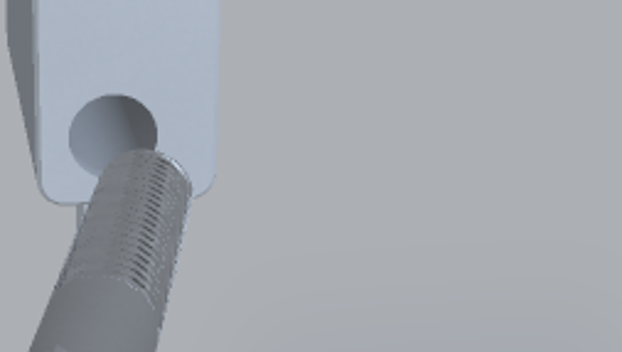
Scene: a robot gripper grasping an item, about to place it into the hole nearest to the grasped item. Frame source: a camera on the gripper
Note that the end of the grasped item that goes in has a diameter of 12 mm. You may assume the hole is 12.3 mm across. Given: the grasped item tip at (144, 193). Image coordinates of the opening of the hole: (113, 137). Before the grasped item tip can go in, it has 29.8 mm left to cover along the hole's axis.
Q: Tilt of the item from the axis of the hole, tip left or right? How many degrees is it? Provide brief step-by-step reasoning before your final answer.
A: Tip at (144, 193)
30 mm back along its center line: (112, 293)
If it were straight, that would be at (183, 302)
The difference has a component of 64.4 px left
At about 9.6 px/mm, that's 64.4 / 9.6 = 6.7 mm
Its back end leans asin(6.7 / 30) = 13° that way, so its tip points right
=> 13 degrees right

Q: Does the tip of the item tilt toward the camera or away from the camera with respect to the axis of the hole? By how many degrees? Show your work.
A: Tip at (144, 193)
30 mm back along its center line: (112, 293)
If it were straight, that would be at (183, 302)
The difference has a component of 27.7 px toward the camera
At about 8.56 px/mm, that's 27.7 / 8.56 = 3.2 mm
Its back end leans asin(3.2 / 30) = 6° that way, so its tip points away from the camera
=> 6 degrees away

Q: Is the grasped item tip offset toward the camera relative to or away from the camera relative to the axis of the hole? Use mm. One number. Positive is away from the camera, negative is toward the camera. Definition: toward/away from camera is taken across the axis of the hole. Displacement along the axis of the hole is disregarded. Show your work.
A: Tip at (144, 193), hole at (113, 137)
Gap along the axis ≈ 29.8 mm
Pushed straight in, it lands at (115, 111)
Its miss has a component of 23.8 px toward the camera
Scale that way ≈ 6.88 px/mm
Offset = 23.8 / 6.88 = 3.5 mm
=> -3.5
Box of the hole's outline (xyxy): [68, 94, 157, 178]
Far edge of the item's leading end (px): (158, 236)
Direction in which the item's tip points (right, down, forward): [0.08, -0.40, 0.91]
